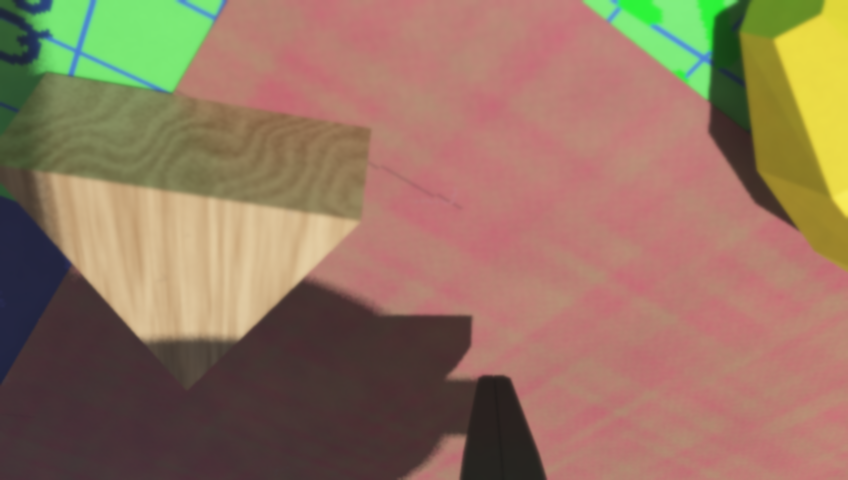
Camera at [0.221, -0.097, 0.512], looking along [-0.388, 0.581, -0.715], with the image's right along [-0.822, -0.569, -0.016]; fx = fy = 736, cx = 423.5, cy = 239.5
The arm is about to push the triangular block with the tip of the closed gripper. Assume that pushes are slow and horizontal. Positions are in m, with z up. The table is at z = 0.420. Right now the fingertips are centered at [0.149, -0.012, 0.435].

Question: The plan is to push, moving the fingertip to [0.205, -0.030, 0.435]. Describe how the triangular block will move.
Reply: It slides, and turns counterclockwise by about 35° (seen from above).
